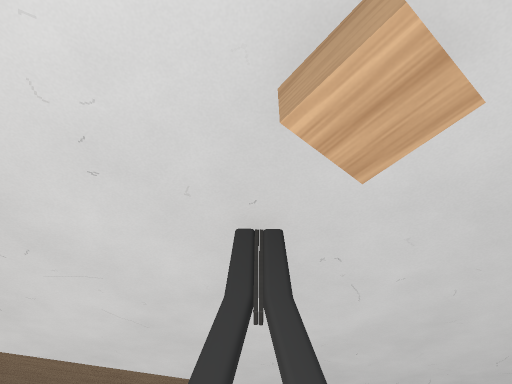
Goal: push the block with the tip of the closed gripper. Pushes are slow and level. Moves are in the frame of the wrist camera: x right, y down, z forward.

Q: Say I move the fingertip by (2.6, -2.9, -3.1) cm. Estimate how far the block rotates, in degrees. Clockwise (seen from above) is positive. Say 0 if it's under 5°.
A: -21

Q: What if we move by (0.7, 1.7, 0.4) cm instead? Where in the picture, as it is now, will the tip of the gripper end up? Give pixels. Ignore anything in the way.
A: (278, 281)

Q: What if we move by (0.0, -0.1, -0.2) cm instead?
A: (259, 233)
